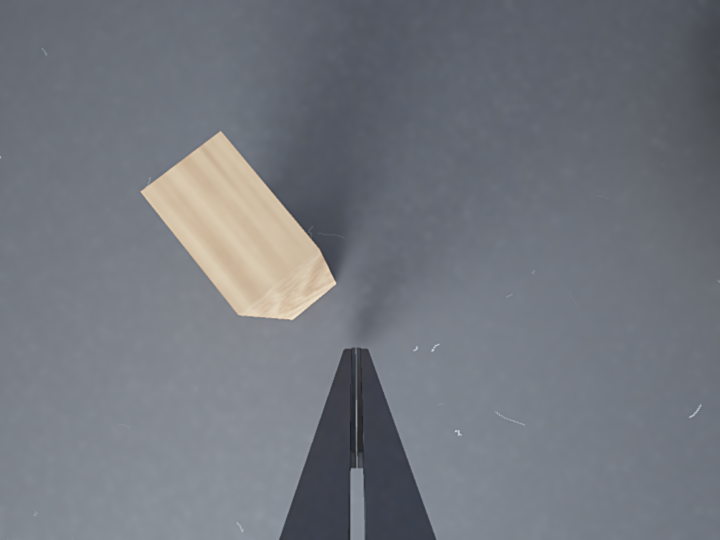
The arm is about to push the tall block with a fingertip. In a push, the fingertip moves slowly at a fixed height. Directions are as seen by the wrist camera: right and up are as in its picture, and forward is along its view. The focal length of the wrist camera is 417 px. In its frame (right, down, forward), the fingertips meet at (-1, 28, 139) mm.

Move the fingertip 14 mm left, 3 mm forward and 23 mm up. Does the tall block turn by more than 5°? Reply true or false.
true

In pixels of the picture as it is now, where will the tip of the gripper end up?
(315, 284)

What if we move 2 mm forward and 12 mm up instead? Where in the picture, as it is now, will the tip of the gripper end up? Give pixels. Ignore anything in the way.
(356, 319)

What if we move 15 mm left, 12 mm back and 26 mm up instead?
(305, 278)

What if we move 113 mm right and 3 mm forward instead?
(687, 352)
